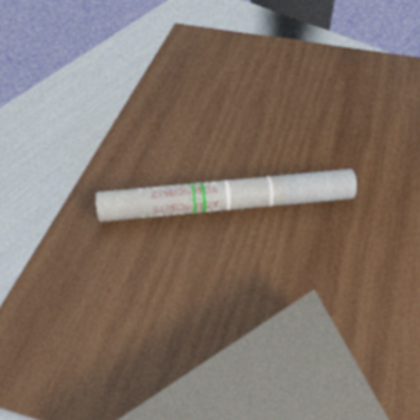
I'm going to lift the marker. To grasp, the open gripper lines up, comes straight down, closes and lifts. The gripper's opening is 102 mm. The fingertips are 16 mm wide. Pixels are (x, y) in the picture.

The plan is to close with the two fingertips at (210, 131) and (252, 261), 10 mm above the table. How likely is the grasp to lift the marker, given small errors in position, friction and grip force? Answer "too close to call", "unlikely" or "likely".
too close to call
